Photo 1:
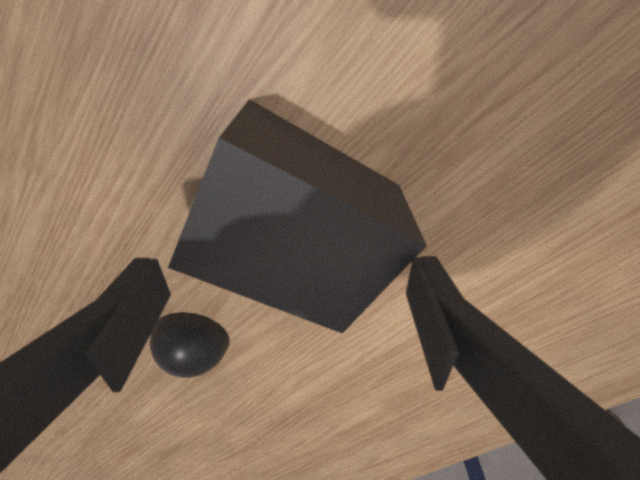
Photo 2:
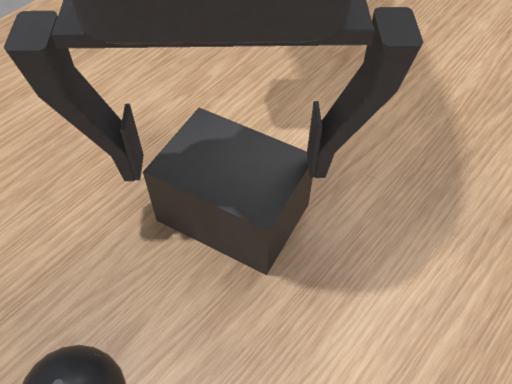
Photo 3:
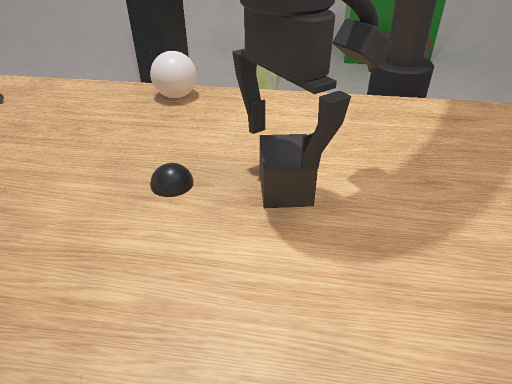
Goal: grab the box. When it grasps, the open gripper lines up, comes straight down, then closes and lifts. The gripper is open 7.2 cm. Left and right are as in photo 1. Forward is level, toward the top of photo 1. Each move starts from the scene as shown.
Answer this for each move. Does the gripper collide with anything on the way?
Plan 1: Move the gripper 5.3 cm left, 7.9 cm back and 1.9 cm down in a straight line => Yes.
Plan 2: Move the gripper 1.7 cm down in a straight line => Yes.
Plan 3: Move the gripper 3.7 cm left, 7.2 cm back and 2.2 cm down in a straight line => Yes.
